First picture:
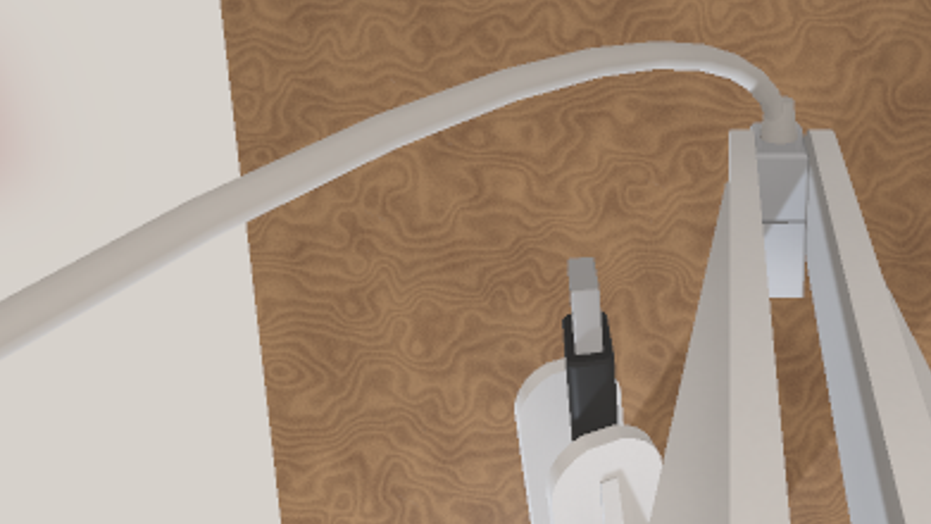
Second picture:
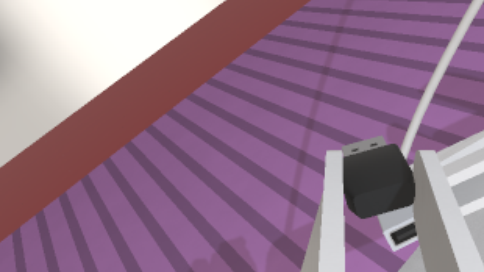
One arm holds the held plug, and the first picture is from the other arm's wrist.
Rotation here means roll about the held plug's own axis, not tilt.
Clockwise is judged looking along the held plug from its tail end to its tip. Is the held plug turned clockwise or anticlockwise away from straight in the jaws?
anticlockwise
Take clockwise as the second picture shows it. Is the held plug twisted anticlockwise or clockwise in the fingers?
anticlockwise
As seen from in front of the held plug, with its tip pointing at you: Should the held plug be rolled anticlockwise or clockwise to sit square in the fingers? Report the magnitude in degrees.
anticlockwise, 14°
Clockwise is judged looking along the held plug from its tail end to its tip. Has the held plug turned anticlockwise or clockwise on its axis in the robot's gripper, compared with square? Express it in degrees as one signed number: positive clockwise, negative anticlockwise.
-14
